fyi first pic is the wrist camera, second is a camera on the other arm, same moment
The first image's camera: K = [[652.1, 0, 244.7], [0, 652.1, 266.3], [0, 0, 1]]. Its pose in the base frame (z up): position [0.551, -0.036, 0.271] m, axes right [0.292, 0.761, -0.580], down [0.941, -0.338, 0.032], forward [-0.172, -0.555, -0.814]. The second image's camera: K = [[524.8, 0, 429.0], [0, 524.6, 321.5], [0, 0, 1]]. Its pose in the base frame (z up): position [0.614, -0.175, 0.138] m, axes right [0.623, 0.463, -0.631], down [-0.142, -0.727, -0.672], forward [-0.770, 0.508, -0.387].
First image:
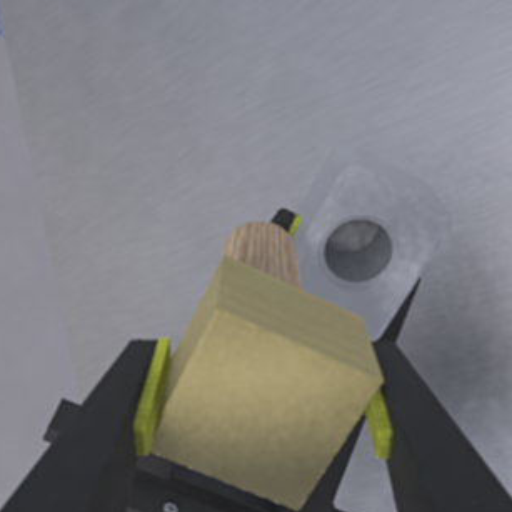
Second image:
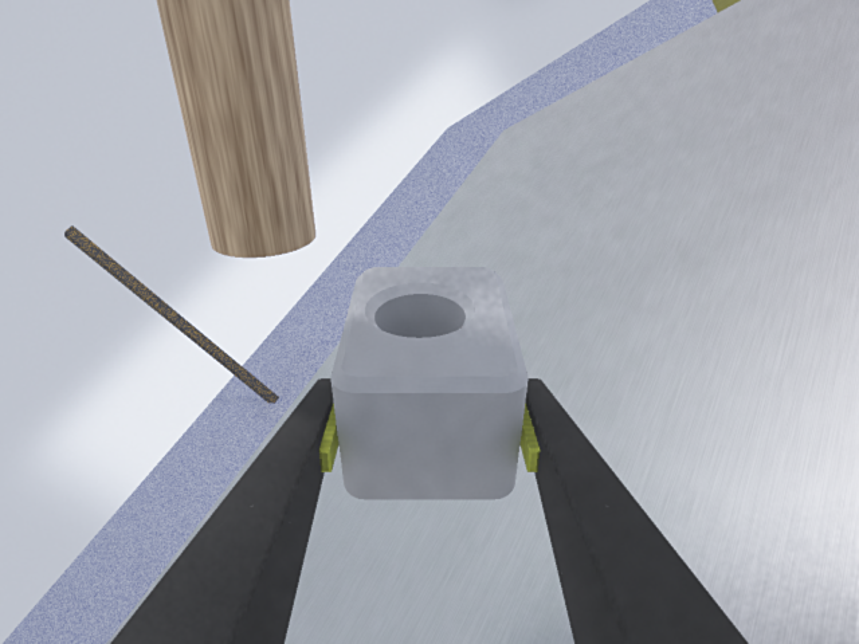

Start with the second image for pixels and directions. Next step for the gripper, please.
Shift the gripped peg 29.9 mm to the right and 1.4 mm away from the viewer. Then guide it straight in.
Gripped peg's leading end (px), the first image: [258, 255]
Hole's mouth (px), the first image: [359, 254]
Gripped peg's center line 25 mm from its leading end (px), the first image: [259, 295]
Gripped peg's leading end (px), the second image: [264, 238]
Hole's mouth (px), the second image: [420, 307]
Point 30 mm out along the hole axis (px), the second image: [418, 170]
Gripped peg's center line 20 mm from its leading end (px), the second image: [246, 127]
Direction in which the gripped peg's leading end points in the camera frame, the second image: [0.00, 0.87, 0.50]
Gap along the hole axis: 19.0 mm
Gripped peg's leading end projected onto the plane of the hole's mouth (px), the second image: [279, 323]
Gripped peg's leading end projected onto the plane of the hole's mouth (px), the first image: [259, 230]
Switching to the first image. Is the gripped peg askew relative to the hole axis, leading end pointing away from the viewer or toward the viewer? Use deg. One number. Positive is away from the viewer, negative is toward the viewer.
1
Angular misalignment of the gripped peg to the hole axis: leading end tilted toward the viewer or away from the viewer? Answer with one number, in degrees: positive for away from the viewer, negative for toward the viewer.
1
